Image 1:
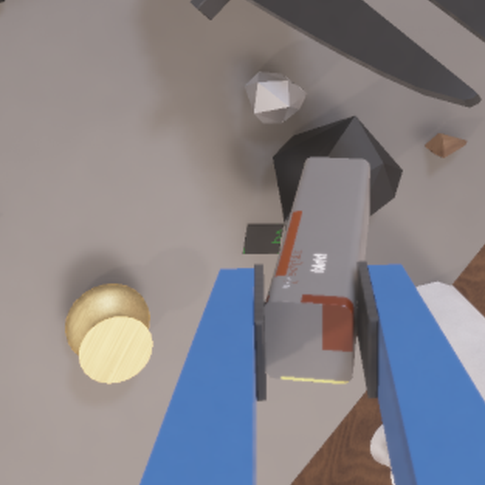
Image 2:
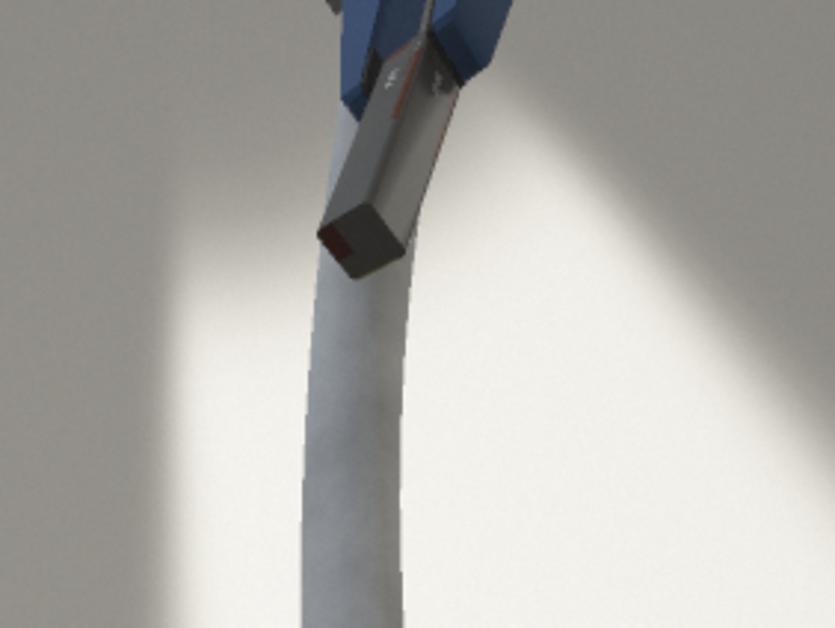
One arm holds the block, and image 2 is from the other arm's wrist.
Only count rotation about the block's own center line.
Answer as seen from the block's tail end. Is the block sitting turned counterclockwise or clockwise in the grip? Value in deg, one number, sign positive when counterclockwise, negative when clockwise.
0
